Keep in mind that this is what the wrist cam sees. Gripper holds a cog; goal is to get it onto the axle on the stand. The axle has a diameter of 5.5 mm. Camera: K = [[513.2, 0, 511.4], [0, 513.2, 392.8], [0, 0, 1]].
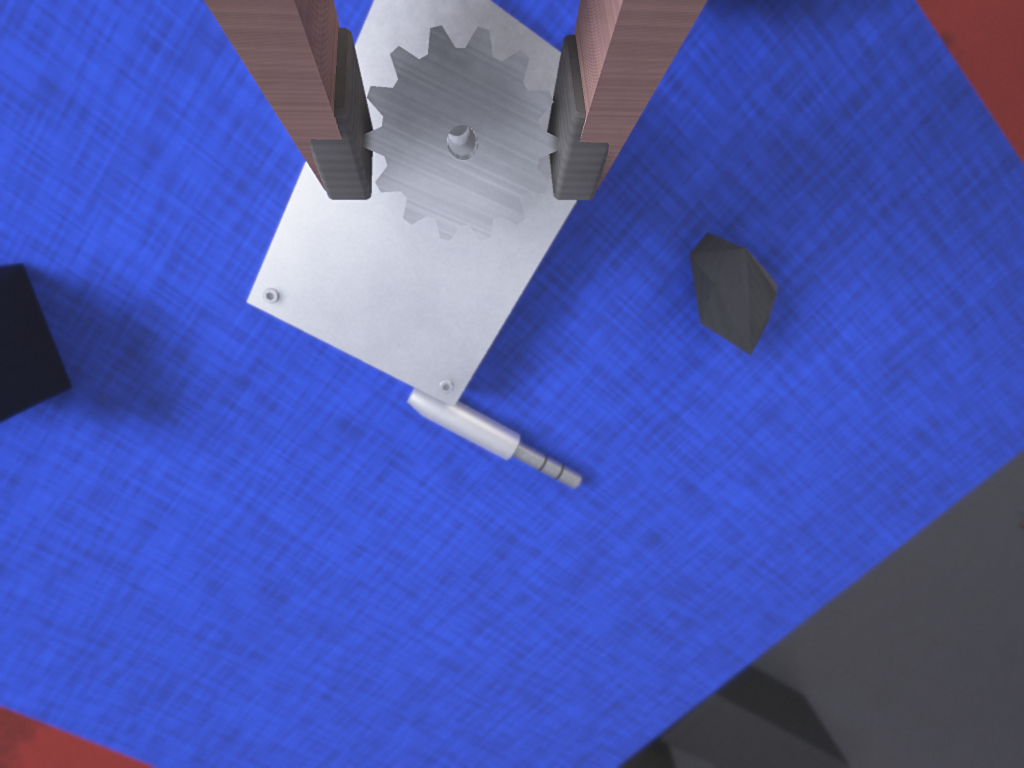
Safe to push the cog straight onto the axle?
Not yet. Tilt the cog's rear end 6° up in the image, pivoting on its lower end. Move the cog 1 mm left and 4 mm up in the image. Then push it straight on.
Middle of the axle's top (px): (456, 122)
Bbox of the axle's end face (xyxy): [443, 108, 468, 135]
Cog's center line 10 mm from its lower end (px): (462, 142)
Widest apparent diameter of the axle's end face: 28 px
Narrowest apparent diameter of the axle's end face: 25 px
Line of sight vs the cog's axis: 2°
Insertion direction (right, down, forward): [-0.06, -0.37, 0.93]
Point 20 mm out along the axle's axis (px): (452, 109)
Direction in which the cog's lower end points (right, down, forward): [-0.10, -0.47, 0.88]
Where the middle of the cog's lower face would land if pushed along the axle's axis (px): (463, 144)
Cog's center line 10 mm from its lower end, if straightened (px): (460, 135)
